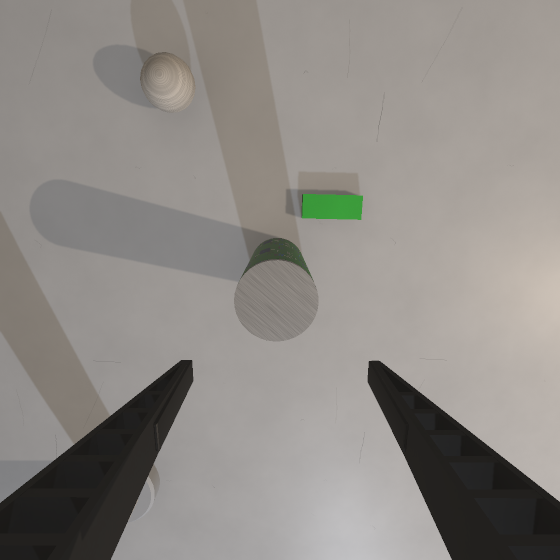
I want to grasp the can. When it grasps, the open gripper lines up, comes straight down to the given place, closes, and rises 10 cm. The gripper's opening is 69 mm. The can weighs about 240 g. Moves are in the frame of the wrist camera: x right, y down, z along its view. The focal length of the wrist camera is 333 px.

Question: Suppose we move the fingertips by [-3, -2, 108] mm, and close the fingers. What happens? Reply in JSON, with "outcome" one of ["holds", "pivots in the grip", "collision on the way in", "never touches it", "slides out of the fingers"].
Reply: {"outcome": "slides out of the fingers"}

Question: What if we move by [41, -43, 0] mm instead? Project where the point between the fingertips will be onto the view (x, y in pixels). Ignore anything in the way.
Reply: [384, 262]

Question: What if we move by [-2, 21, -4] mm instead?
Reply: [275, 428]

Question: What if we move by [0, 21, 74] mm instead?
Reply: [280, 372]

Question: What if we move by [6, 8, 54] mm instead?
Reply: [291, 359]

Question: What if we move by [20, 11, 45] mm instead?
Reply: [317, 367]

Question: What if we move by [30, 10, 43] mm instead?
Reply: [338, 366]

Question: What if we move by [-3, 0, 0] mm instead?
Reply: [273, 370]

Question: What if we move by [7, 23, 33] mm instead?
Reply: [293, 398]
